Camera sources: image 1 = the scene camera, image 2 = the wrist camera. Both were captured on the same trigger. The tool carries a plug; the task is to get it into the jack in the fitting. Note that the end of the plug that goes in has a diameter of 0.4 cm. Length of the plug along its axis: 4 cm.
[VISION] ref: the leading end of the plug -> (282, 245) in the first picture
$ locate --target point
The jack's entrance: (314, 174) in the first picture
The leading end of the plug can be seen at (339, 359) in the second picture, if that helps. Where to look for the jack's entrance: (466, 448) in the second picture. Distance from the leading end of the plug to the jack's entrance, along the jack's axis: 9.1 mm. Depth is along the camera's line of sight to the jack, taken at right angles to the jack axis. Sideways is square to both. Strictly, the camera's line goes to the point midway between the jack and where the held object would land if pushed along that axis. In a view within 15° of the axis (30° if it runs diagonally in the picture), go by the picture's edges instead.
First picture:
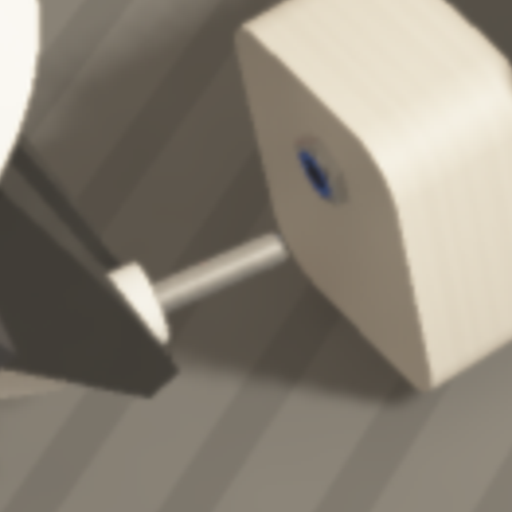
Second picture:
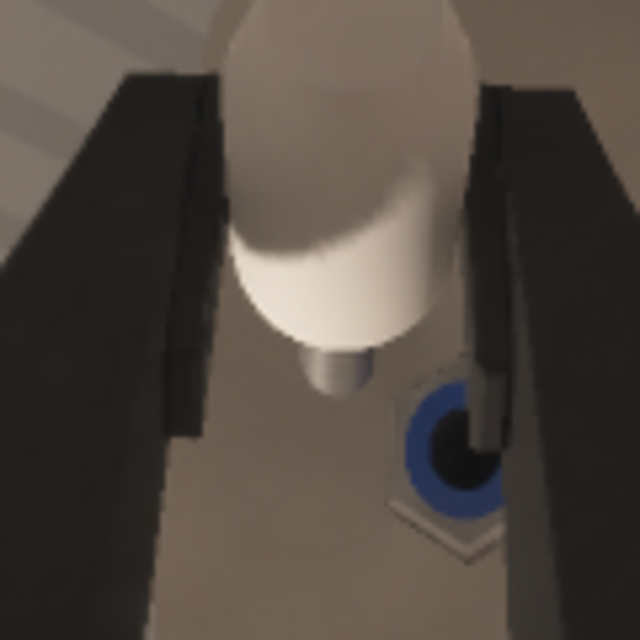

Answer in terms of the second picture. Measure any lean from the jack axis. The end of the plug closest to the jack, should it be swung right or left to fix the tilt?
It should be swung right.
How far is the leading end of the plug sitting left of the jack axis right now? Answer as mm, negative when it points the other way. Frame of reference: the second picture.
+4.1
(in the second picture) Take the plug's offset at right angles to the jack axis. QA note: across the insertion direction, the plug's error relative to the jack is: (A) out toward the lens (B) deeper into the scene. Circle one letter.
B
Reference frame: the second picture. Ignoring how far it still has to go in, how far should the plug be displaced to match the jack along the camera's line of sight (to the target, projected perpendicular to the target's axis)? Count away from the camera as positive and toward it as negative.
-4.4 mm
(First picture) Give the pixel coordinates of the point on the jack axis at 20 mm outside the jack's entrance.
(183, 252)
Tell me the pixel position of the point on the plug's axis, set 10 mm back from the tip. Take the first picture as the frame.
(210, 276)
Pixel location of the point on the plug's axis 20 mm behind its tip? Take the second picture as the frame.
(345, 211)
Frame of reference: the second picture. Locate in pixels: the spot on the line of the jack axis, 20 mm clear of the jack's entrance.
(414, 326)
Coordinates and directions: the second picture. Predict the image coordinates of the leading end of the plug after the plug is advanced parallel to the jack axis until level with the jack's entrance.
(366, 411)
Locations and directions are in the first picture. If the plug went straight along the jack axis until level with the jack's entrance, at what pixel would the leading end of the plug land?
(341, 209)
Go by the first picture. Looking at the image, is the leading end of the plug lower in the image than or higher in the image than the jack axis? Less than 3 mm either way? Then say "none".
lower
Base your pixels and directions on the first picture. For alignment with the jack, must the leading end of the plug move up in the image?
yes
